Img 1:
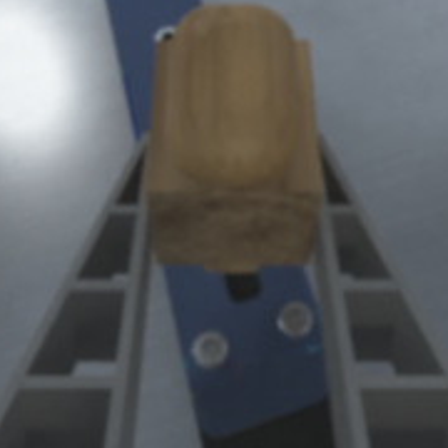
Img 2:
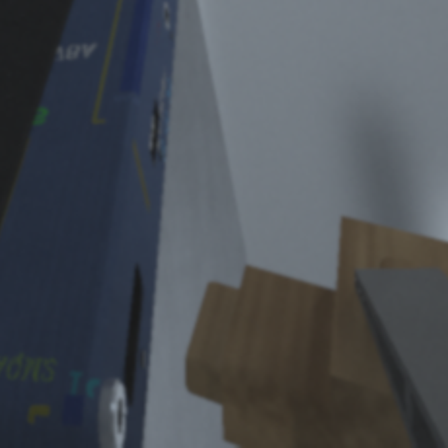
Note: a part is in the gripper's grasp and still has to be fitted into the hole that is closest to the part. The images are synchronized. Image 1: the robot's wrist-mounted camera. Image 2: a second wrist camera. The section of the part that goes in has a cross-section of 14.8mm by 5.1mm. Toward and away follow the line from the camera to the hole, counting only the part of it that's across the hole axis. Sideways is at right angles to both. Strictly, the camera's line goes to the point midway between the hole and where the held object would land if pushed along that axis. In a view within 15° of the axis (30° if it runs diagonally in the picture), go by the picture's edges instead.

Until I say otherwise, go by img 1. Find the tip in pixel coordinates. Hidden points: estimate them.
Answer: [231, 234]

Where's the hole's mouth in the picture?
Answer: [236, 263]

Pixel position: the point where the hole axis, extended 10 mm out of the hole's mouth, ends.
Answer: [231, 234]

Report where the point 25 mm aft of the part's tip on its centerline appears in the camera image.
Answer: [232, 176]

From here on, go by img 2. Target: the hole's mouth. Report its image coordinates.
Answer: [134, 329]

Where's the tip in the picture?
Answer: [198, 331]

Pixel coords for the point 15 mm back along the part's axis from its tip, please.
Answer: [301, 366]

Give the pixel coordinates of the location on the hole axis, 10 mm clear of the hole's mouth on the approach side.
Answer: [198, 331]

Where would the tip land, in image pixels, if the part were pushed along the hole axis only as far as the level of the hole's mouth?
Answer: [134, 329]

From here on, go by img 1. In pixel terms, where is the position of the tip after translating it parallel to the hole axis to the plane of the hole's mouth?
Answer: [236, 263]

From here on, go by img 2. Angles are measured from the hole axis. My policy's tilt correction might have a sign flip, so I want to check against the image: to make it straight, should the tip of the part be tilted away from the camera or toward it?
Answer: The tip should be tilted toward the camera.

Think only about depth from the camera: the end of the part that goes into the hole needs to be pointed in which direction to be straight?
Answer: Toward the camera

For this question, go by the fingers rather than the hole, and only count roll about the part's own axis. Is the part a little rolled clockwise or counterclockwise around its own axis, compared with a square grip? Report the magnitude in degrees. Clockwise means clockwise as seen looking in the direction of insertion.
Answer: 0 degrees

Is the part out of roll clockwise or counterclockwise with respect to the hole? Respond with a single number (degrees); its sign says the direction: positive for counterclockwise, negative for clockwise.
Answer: -16

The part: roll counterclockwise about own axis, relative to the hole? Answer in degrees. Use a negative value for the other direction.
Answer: -16

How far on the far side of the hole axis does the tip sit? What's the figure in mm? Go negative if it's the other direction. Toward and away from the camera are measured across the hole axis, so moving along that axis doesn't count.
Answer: 0.0

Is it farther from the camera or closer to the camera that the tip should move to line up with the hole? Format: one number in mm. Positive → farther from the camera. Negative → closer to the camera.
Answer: 0.0

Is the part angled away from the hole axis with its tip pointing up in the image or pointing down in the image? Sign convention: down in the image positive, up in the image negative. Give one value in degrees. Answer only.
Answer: -13

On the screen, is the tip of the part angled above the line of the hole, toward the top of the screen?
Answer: Yes

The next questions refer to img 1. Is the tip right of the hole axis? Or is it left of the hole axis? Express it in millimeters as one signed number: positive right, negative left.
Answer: 0.0
